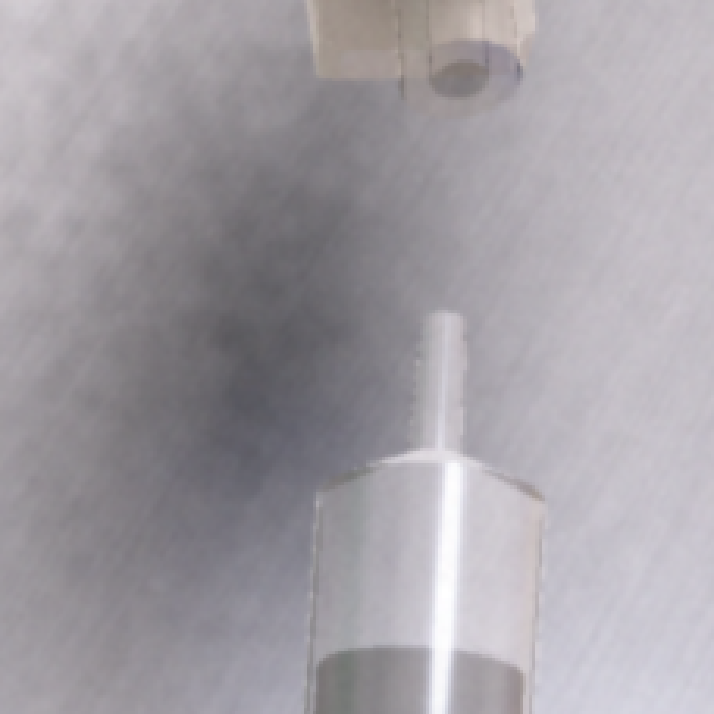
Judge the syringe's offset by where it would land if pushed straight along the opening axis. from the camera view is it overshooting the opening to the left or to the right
to the left

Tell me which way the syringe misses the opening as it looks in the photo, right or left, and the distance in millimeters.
Left, 2.4 millimeters

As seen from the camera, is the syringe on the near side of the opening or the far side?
near

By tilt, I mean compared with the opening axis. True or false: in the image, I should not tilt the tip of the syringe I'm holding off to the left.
False

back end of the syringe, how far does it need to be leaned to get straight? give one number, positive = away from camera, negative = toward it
-4°

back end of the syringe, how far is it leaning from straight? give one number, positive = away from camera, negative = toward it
+4°

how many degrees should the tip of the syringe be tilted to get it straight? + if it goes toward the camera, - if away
-4°
